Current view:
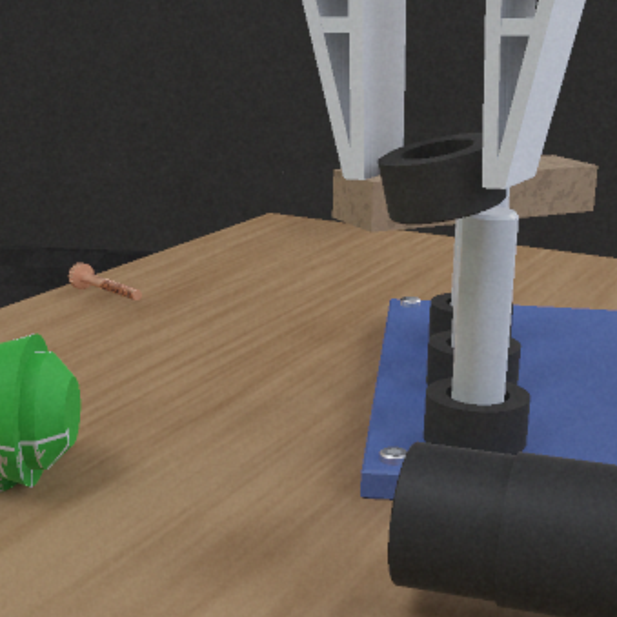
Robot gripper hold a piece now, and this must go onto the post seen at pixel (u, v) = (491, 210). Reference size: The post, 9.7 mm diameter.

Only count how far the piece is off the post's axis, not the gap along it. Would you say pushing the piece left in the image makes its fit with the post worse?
Yes
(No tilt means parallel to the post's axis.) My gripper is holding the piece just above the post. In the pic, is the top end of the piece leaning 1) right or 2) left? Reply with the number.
2
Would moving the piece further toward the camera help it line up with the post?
No
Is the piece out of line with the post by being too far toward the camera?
Yes
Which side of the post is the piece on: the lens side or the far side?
the lens side
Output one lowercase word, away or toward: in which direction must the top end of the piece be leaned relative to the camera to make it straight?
away
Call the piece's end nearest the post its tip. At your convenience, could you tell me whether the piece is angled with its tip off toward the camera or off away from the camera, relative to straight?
Away
